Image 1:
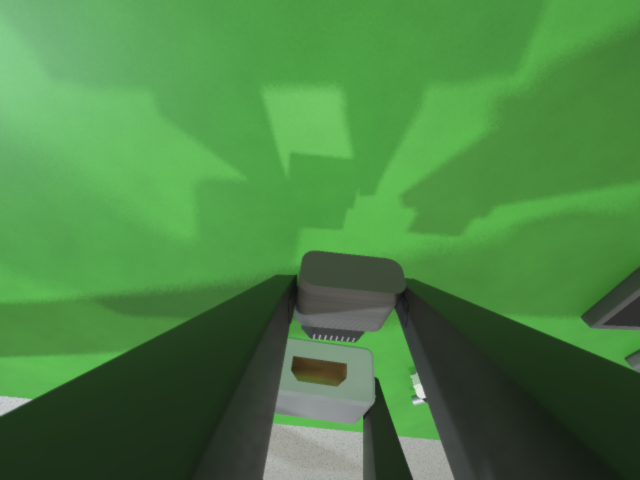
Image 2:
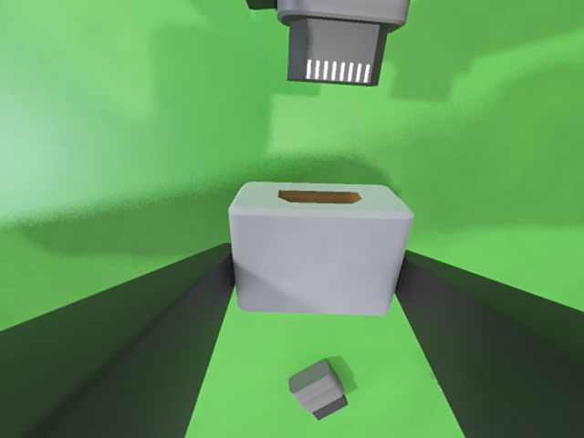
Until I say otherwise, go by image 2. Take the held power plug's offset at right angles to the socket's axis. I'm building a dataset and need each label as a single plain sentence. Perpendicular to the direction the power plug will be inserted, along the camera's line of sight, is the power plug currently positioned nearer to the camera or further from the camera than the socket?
It is positioned further from the camera.

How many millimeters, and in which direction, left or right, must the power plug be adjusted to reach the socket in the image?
1.1 mm, left

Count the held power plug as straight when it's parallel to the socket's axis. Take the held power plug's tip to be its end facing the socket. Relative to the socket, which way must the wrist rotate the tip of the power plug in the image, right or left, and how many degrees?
Right, 2 degrees
